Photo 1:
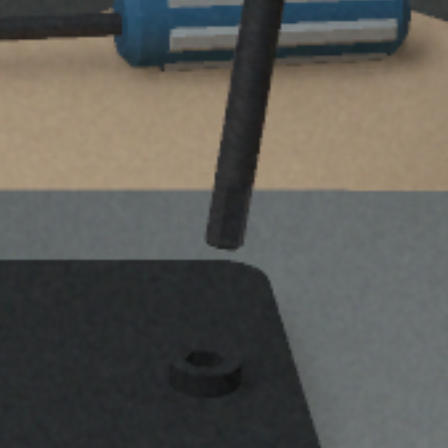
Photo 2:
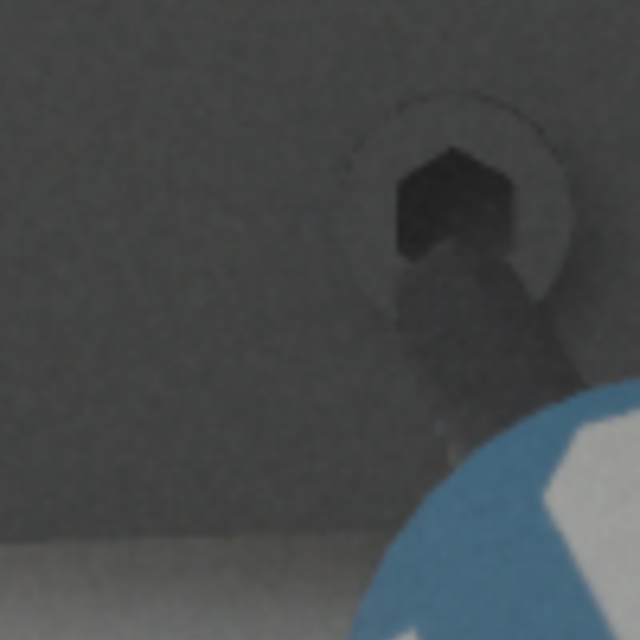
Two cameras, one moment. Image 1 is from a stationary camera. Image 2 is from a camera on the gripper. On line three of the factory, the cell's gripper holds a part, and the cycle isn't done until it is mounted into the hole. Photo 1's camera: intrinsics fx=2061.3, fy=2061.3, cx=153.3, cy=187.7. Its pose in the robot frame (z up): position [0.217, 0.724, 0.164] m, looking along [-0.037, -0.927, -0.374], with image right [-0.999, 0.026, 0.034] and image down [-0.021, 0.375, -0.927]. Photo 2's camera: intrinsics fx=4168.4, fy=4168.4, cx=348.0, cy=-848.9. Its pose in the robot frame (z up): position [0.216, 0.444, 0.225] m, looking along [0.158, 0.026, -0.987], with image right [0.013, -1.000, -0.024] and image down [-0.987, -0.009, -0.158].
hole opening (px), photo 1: [205, 359]
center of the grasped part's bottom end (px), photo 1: [223, 245]
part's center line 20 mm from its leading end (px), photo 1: [245, 115]
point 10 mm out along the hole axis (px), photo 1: [208, 299]
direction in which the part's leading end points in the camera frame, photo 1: [-0.15, 0.96, 0.24]
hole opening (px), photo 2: [455, 216]
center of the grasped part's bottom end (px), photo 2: [454, 303]
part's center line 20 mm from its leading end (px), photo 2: [522, 429]
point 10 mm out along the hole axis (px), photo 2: [455, 237]
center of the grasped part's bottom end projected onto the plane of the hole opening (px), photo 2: [453, 257]
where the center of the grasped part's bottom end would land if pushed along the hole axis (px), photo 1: [217, 359]
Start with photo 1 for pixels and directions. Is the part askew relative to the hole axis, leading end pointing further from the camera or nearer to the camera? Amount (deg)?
8° nearer
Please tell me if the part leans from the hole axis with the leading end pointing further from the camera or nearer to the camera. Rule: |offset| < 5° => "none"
nearer
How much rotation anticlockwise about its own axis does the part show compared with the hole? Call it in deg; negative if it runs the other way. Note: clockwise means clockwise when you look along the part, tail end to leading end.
5
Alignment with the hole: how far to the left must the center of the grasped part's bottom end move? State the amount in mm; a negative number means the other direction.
2
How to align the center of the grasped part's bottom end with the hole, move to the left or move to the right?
left
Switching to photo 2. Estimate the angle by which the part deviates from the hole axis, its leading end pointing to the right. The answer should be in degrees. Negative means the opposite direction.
-7
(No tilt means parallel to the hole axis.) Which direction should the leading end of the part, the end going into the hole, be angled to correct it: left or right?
right
